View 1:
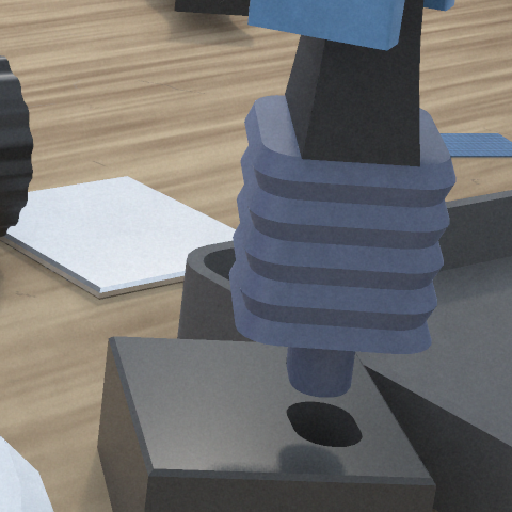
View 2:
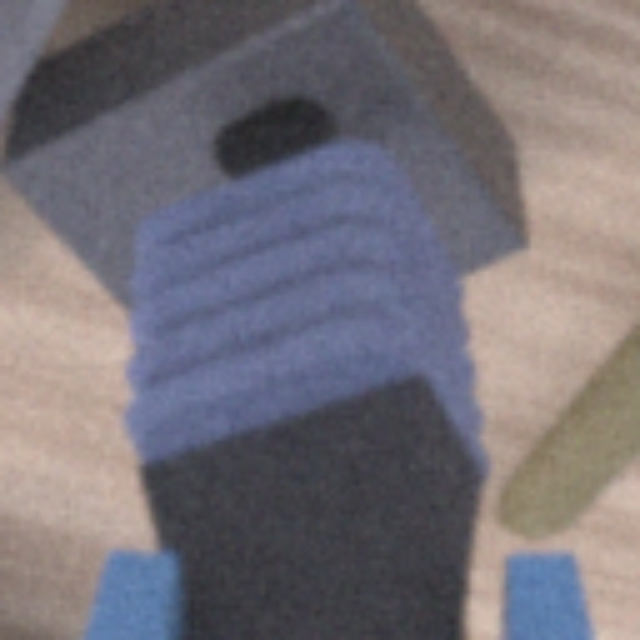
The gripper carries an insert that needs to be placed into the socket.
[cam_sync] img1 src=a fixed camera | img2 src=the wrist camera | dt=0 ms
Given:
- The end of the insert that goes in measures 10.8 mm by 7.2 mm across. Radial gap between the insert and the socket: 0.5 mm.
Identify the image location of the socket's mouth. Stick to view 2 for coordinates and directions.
(276, 142)
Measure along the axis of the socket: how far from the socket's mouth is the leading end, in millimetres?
7 mm
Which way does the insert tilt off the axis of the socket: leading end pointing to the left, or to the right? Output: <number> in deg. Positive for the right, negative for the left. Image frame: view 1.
1
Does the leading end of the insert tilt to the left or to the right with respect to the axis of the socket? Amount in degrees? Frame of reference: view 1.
right, 1°
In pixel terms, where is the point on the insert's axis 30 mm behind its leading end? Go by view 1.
(348, 134)
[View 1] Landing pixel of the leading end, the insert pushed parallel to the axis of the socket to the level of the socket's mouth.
(310, 427)
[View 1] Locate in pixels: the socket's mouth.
(323, 423)
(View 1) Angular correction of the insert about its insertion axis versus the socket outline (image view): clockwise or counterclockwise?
counterclockwise
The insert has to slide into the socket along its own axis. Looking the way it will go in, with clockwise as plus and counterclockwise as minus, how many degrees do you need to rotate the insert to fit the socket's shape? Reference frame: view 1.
-8°
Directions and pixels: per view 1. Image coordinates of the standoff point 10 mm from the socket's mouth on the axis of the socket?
(335, 347)
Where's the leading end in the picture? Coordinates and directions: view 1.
(317, 376)
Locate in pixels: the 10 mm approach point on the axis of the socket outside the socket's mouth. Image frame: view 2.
(272, 215)
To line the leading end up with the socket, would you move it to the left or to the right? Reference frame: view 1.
right
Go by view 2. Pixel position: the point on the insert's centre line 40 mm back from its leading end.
(317, 574)
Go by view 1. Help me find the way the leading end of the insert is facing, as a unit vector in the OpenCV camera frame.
[-0.05, 0.93, 0.37]
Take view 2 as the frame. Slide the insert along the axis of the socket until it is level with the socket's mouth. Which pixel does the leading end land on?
(299, 151)
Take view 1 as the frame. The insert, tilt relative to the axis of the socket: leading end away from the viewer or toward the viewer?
away
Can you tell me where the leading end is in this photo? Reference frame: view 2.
(298, 199)
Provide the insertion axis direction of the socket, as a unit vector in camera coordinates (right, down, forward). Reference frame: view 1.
[-0.07, 0.94, 0.34]
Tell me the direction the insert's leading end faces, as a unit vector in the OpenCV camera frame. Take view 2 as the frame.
[-0.07, -0.56, 0.82]
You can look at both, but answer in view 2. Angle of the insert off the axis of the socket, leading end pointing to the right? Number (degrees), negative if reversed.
-3
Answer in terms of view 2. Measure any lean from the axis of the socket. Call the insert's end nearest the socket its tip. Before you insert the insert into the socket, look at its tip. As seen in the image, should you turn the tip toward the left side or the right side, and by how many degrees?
The right side, 3 degrees
